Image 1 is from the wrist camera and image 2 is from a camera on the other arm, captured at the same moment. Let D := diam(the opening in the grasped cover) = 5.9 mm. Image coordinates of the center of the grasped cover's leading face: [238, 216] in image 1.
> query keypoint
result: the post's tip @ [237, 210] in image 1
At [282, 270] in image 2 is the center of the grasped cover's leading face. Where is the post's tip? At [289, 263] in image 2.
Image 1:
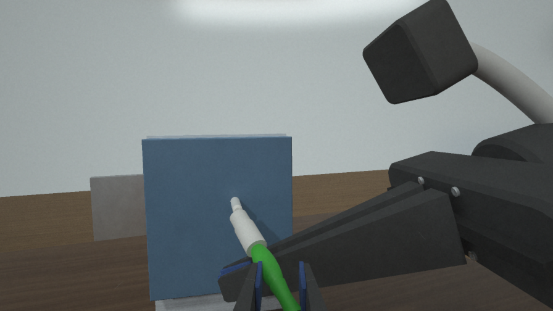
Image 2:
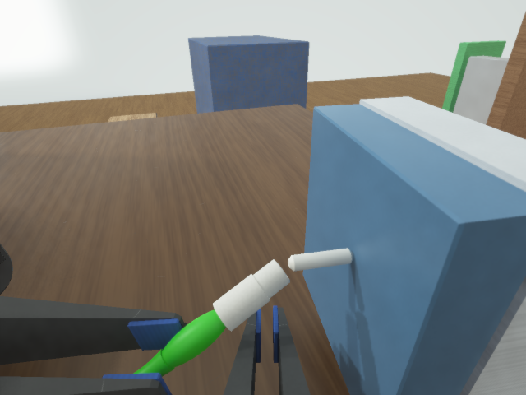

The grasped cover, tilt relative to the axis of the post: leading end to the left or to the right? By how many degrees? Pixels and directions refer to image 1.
10° left
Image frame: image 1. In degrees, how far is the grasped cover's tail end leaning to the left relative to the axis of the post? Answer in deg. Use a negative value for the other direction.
-10
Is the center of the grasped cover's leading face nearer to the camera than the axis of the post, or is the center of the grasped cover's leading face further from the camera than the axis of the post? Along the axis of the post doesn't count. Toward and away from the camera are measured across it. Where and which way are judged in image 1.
Further
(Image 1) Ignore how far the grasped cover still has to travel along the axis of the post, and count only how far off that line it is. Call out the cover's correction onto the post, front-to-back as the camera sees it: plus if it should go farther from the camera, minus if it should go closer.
-3 mm
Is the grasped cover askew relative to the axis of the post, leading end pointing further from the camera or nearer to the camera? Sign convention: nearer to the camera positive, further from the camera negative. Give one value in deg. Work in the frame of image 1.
28
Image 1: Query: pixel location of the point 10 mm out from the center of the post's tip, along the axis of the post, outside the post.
[239, 215]
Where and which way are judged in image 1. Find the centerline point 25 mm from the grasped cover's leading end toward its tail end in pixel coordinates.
[255, 247]
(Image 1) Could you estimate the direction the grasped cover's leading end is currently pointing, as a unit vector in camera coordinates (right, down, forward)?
[-0.46, -0.47, 0.75]
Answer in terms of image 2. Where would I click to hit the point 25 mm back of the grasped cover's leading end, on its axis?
[225, 314]
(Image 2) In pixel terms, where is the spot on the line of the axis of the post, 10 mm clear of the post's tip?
[261, 267]
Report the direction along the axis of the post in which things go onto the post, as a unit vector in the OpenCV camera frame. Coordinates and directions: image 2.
[0.99, -0.10, 0.13]
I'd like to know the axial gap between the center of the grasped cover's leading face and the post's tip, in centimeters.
0.2
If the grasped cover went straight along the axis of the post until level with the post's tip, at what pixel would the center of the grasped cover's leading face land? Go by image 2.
[288, 269]
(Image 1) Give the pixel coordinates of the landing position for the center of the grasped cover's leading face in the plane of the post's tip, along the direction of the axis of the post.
[237, 214]
